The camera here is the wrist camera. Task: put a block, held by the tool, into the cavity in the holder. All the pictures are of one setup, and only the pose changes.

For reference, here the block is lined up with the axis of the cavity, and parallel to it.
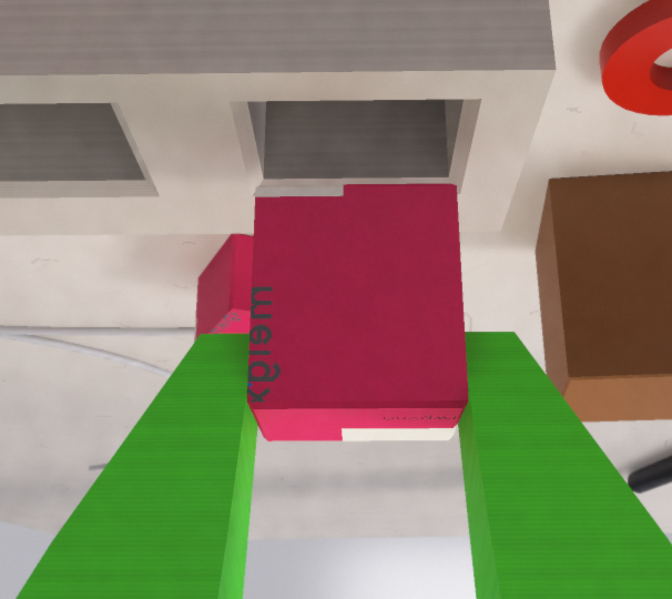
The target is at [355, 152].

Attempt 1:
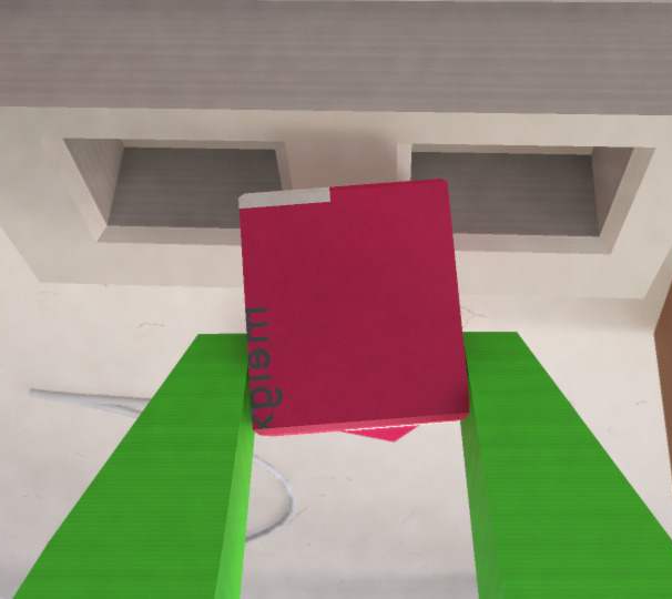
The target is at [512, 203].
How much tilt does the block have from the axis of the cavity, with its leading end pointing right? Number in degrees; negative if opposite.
-6
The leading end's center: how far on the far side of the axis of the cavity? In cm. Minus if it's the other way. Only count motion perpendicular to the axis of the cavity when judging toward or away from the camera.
-0.65
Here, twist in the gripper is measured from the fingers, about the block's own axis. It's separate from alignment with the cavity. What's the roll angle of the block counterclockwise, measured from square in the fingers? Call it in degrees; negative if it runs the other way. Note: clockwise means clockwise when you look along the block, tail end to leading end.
0
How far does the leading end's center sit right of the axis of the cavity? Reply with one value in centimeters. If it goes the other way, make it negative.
-2.41
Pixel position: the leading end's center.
[343, 205]
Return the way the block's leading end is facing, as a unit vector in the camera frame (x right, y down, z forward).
[-0.08, -0.98, 0.16]
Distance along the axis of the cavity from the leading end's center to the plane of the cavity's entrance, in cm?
0.47 cm

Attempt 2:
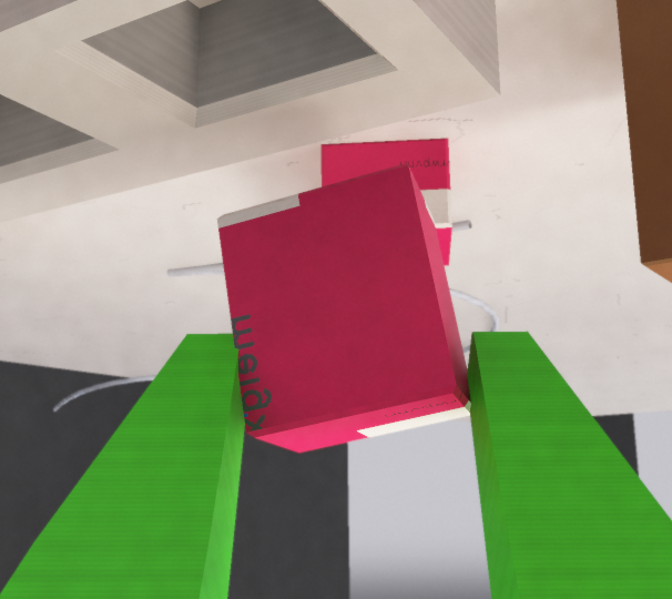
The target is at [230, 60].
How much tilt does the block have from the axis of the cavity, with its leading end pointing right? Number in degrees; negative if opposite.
-9
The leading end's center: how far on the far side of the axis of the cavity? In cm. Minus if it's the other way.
+1.76
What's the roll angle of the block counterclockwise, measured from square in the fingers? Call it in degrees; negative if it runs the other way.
+14
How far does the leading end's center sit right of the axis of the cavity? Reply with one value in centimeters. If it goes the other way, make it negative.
+1.34
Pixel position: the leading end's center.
[330, 214]
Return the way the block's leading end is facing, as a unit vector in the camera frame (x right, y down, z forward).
[-0.17, -0.93, 0.31]
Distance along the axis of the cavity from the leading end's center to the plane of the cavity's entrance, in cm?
1.43 cm

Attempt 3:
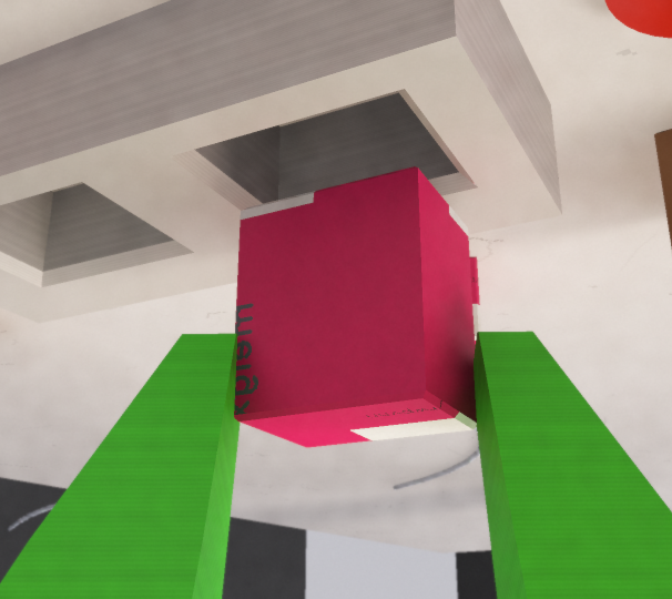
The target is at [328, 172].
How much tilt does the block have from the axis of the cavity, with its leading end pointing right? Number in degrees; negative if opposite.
0
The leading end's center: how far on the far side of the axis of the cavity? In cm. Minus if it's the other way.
+0.74
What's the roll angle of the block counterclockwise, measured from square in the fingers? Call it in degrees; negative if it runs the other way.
+26
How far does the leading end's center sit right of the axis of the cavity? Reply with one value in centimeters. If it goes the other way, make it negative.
+0.39
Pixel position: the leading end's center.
[356, 215]
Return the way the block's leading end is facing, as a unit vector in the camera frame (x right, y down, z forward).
[0.00, -0.93, 0.37]
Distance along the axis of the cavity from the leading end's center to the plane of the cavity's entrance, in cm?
0.28 cm
